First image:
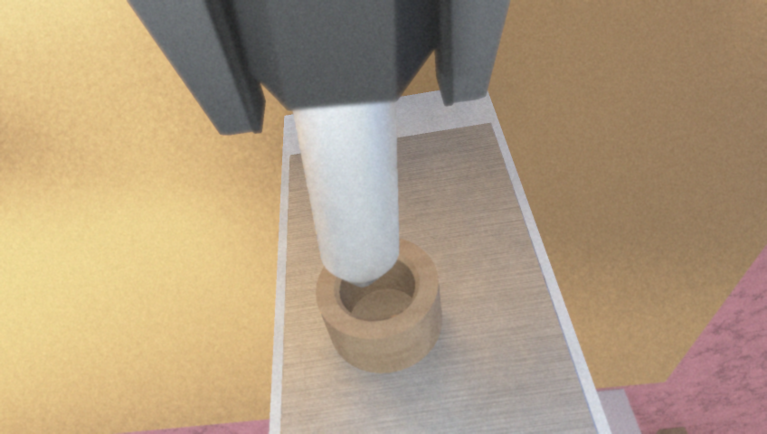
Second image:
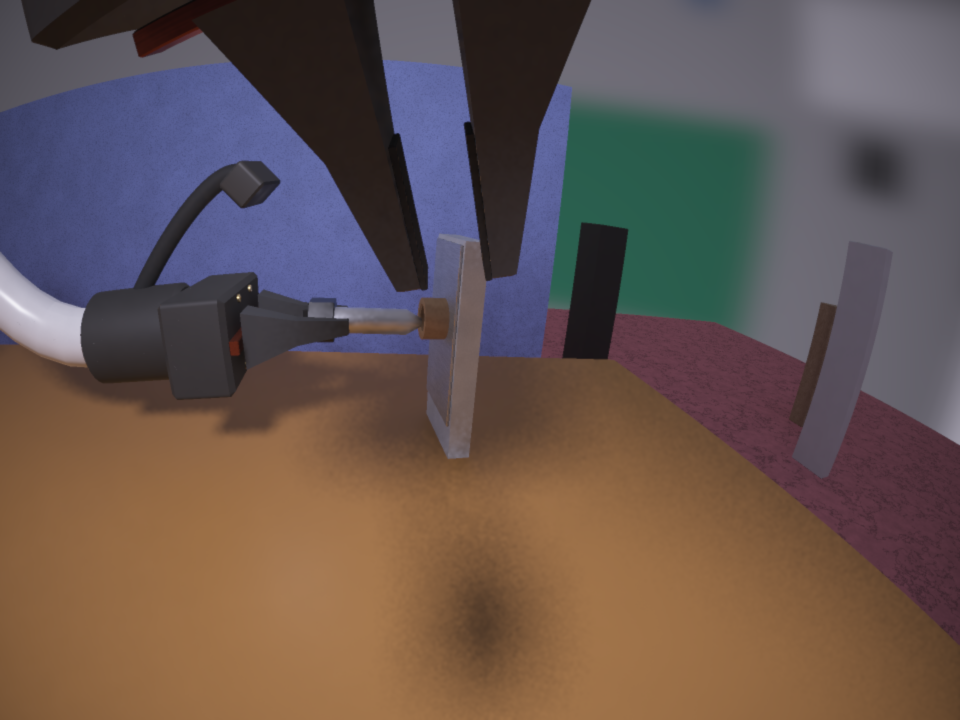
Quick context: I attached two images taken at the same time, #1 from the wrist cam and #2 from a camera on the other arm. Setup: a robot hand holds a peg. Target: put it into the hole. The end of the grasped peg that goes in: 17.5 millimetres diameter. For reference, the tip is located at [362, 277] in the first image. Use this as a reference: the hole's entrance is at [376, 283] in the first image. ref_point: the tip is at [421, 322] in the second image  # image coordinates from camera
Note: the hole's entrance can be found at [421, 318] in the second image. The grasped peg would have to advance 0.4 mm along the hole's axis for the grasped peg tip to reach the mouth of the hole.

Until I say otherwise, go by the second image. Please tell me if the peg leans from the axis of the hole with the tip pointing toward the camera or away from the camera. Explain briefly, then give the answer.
If it were straight, the peg would be seen about 79° from end-on
It's seen about 84° from end-on
Its back end leans 84 - 79 = 5° away from the camera, so its tip points toward the camera
Answer: toward
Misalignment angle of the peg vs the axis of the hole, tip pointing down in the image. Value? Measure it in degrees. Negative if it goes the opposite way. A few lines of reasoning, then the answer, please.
Tip at [421, 322]
30 mm back along its center line: [377, 321]
If it were straight, that would be at [377, 322]
The difference has a component of 1.2 px up in the image
At about 1.49 px/mm, that's 1.2 / 1.49 = 0.8 mm
Its back end leans asin(0.8 / 30) = 2° that way, so its tip points down in the image
Answer: 2
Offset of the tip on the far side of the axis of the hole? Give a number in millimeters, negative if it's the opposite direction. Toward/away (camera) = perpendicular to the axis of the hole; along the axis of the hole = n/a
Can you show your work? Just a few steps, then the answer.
The second image: tip at [421, 322], hole at [421, 318]
The first image: tip at [362, 277], hole at [376, 283]
Let g be the gap along the axis, d the offset away from the second image's camera, and s the offset downward in the second image
s ≈ 2.8 mm
In the second image it looks -0.1 mm out along the axis: 0.98 g + 0.19 d = -0.1
In the first image it looks -2.7 mm across the axis (right is positive): 0.99 d - 0.13 s = -2.7
Solving: g = 0.4 mm, d = -2.4 mm
Answer: -2.4
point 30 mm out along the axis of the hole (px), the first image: [354, 194]
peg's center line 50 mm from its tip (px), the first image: [344, 101]
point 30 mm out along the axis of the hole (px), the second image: [377, 318]
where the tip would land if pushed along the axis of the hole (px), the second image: [422, 322]
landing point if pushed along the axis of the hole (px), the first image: [363, 278]
